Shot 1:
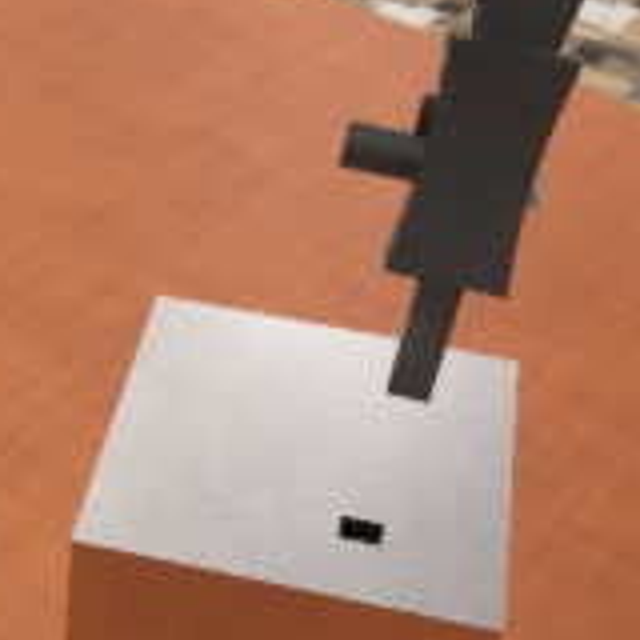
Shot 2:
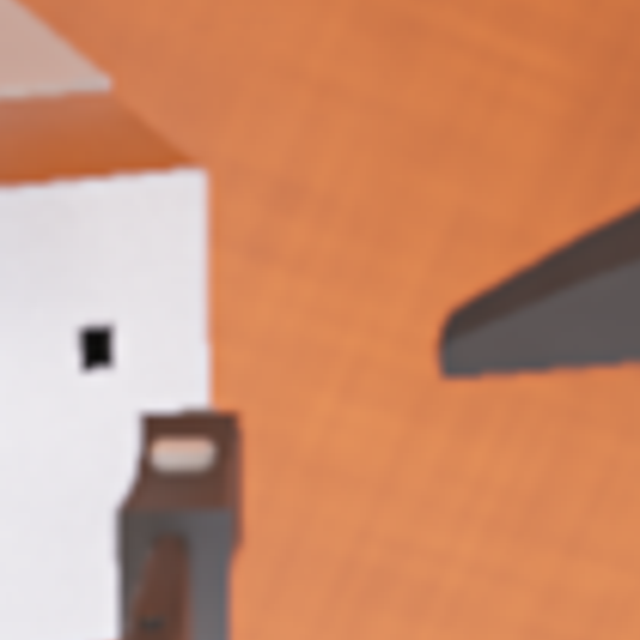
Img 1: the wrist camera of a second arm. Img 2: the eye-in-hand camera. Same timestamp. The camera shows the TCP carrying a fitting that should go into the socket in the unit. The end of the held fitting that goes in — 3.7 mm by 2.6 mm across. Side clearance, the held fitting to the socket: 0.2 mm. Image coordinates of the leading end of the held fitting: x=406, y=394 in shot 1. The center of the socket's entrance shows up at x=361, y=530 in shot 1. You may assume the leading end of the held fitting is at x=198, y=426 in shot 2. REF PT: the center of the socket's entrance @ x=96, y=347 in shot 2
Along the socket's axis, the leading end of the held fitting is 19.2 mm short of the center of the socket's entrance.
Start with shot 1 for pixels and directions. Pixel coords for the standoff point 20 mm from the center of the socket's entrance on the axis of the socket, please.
x=406, y=369
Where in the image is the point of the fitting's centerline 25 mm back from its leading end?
x=498, y=93
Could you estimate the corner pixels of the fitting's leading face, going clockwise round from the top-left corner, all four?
x=385, y=384, x=428, y=394, x=428, y=404, x=385, y=393
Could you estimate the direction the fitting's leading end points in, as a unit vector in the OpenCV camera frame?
[-0.17, 0.88, 0.45]
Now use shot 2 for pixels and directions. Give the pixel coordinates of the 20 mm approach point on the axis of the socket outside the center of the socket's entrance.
x=171, y=439
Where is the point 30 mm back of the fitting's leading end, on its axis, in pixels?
x=171, y=591
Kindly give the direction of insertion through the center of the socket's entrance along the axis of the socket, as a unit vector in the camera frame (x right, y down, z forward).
[-0.36, -0.35, 0.86]
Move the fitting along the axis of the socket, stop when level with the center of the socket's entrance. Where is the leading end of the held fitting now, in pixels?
x=124, y=340
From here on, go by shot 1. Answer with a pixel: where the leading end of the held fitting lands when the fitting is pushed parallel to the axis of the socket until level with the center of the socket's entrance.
x=362, y=548
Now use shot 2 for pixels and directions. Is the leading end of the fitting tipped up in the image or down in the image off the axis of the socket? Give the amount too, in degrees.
Down, 3 degrees
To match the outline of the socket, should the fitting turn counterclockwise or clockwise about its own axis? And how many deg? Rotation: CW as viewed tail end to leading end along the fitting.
Can't tell exactly from this view: somewhere between 22 degrees clockwise and 10 degrees counterclockwise. I'd look again from closer, or from another side.
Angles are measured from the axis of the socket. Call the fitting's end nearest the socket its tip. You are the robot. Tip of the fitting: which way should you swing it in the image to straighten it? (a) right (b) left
b
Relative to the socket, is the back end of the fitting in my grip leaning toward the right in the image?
No
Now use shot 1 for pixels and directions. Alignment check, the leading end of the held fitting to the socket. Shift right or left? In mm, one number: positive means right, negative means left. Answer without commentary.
-0.6
